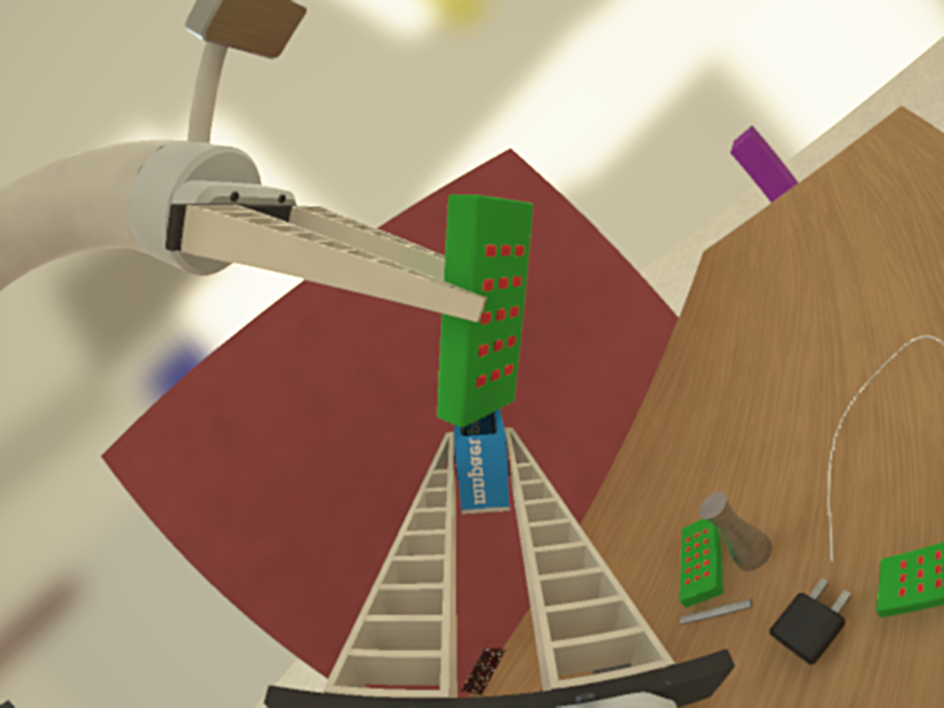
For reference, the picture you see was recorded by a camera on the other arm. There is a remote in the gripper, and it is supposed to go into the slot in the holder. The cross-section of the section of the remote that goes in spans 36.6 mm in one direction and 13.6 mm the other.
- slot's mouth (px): [478, 416]
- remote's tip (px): [477, 409]
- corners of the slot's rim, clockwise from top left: [461, 401], [492, 399], [498, 433], [460, 436]
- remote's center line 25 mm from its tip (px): [482, 351]
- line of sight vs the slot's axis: 67°
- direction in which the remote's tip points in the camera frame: [-0.07, 0.95, 0.31]
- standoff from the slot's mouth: 3.1 mm
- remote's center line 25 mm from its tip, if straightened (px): [473, 350]
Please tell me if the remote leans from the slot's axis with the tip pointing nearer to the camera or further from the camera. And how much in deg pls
4° further
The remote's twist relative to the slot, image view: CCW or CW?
CW
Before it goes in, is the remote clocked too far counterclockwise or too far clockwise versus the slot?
clockwise
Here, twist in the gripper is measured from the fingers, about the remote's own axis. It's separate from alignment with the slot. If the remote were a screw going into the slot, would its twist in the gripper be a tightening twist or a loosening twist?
It would be a tightening twist of 23 degrees.
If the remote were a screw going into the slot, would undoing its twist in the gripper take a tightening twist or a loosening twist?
It would take a loosening twist of 23 degrees.
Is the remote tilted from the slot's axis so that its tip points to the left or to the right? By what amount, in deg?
8° left
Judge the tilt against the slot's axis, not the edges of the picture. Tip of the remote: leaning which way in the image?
Left
